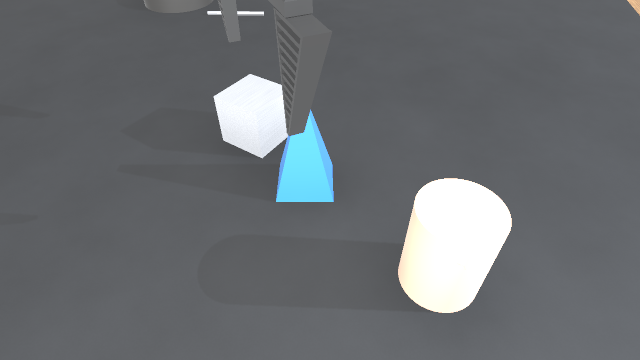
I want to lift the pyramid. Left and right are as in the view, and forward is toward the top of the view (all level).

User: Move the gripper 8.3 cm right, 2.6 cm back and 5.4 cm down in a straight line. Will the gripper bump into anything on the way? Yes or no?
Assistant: Yes
